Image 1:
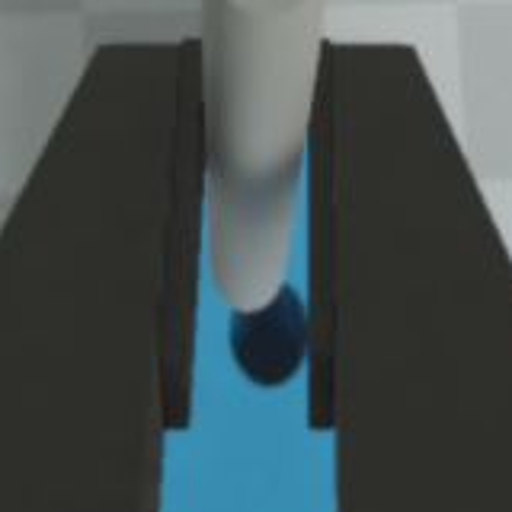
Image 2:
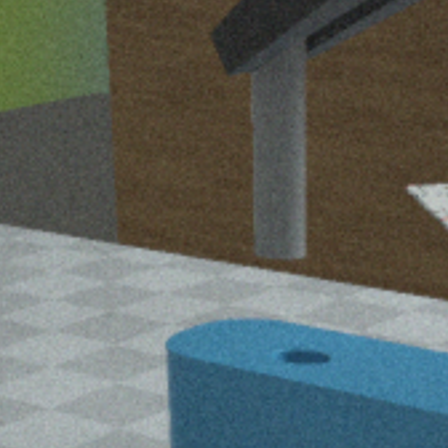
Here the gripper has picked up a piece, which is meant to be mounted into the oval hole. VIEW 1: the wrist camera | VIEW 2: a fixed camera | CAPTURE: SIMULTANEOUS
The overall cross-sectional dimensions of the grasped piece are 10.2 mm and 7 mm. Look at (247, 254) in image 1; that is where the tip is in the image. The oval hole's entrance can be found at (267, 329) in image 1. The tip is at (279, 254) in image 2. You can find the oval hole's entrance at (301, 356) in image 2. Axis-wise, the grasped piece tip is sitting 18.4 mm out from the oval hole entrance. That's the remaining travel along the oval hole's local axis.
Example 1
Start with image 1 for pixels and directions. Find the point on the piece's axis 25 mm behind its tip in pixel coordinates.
(252, 175)
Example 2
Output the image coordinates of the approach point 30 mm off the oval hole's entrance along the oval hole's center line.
(266, 263)
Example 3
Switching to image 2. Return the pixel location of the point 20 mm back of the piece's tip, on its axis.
(279, 138)
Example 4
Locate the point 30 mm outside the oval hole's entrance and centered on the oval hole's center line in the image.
(300, 188)
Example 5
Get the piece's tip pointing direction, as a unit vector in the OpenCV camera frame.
[0.03, 0.92, 0.38]
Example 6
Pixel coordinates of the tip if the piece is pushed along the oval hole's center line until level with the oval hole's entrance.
(280, 355)
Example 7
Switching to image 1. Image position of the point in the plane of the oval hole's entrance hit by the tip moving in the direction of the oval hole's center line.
(250, 296)
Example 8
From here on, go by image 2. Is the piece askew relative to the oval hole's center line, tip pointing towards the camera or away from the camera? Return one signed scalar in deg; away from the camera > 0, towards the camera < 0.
-2
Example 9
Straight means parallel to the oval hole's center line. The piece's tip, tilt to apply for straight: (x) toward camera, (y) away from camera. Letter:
y
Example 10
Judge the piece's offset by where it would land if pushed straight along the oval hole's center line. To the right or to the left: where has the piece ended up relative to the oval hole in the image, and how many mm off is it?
To the left, 3.7 mm
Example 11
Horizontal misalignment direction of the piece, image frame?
left
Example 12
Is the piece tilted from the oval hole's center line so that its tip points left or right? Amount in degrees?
0°
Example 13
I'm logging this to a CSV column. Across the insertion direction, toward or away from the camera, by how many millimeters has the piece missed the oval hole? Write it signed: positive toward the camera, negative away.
-0.8
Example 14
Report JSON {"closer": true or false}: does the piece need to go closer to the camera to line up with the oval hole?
{"closer": true}
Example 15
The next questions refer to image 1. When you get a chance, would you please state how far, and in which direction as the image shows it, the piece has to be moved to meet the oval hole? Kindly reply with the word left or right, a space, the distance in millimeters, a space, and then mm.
right 1.7 mm
